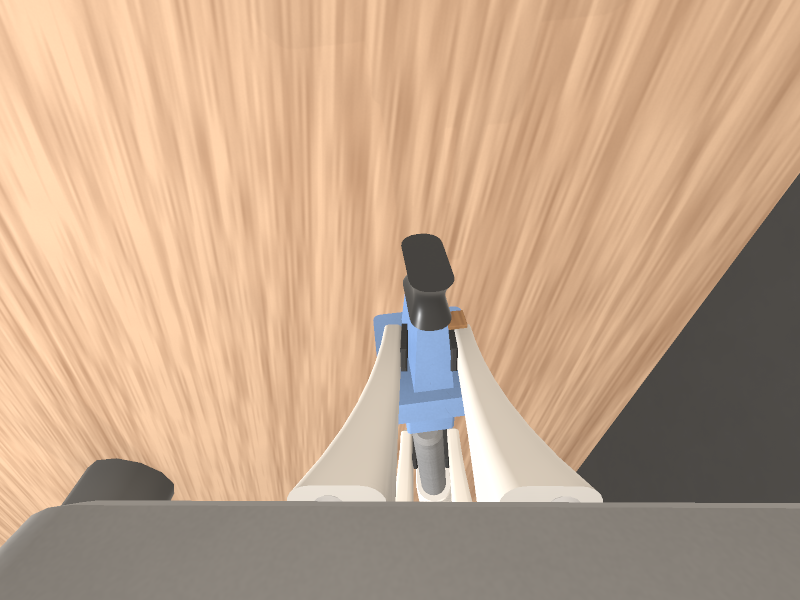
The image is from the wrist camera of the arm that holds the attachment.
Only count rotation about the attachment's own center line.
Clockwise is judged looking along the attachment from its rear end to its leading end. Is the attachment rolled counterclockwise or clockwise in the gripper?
Counterclockwise

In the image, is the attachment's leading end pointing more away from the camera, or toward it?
Away

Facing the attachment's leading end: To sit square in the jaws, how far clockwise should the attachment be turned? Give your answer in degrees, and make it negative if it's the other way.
-8

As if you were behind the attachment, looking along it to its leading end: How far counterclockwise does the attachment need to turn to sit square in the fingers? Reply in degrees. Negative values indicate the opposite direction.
-8

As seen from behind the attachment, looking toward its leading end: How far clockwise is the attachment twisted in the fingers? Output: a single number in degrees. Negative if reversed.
-8
